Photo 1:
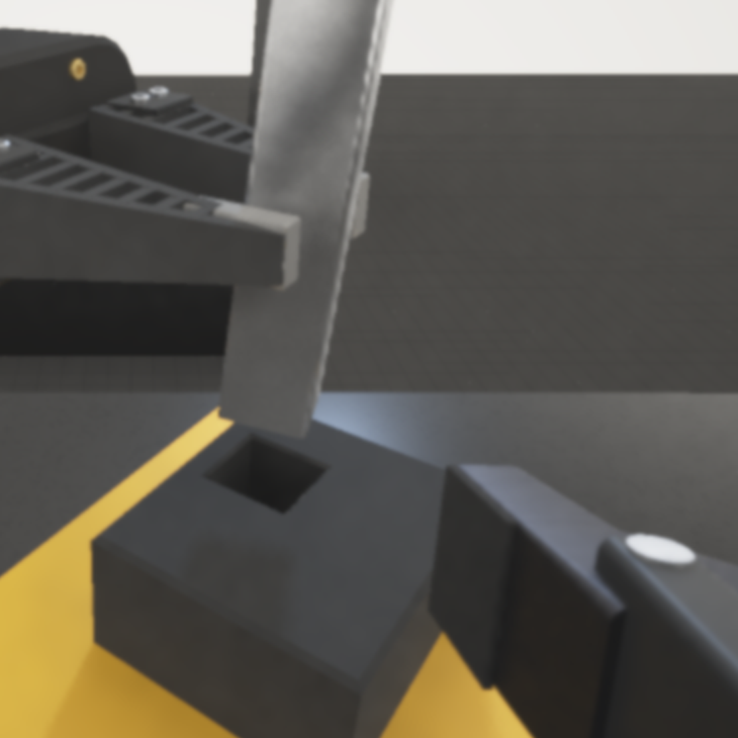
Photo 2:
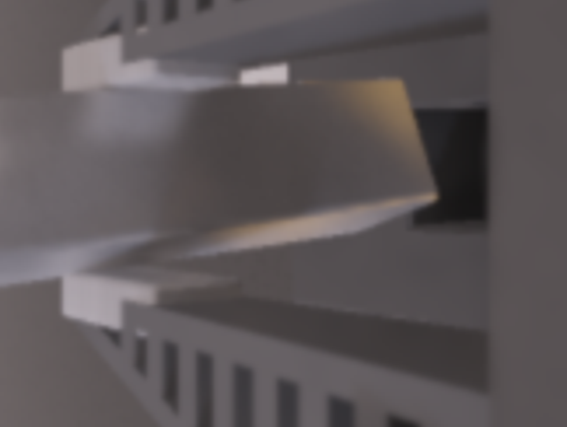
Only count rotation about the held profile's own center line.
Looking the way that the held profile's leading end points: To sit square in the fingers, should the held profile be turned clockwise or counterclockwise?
clockwise
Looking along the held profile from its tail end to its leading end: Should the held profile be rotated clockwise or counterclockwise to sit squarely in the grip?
clockwise
